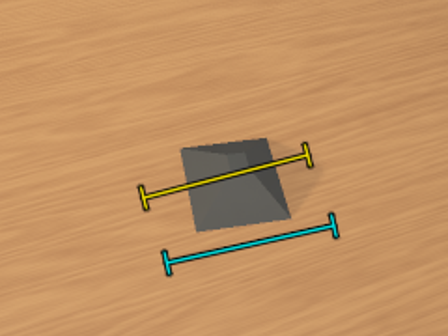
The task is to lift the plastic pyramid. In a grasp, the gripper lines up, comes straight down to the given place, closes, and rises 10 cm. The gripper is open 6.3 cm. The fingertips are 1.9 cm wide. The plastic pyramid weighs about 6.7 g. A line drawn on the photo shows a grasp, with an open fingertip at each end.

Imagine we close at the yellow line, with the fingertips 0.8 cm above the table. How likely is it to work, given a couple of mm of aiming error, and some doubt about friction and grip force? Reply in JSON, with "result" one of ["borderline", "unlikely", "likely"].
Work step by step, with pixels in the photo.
Open fingertips: (143, 197) and (307, 155)
Way in: clear.
The fingers overlap it by 0.7 cm from their tips.
They meet a corner or a slope.
That's too steep for friction to hold.
Answer: {"result": "unlikely"}
